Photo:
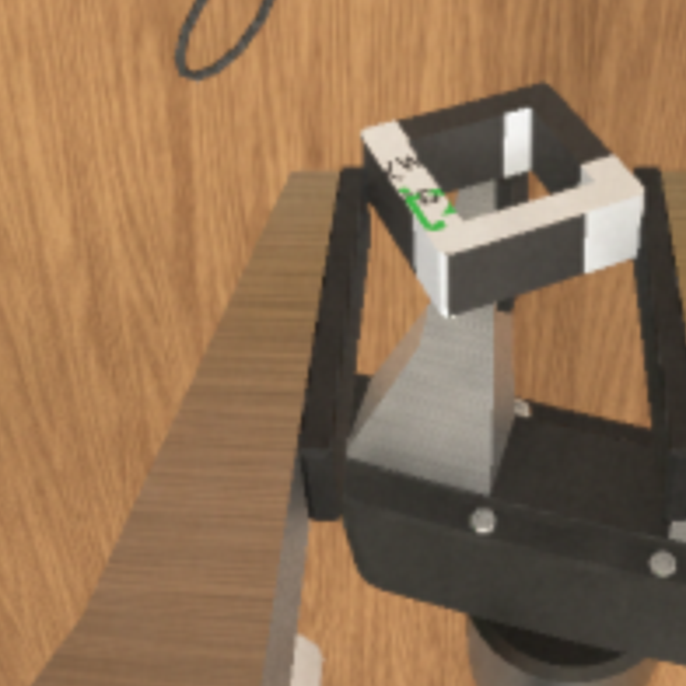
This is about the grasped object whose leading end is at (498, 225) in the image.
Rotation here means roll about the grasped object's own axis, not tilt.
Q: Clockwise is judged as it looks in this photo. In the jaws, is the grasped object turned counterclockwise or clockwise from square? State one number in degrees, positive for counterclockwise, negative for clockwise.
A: 25.3
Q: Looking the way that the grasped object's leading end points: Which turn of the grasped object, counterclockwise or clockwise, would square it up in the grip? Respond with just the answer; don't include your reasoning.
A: clockwise
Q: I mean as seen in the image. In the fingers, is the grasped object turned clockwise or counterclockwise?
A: counterclockwise
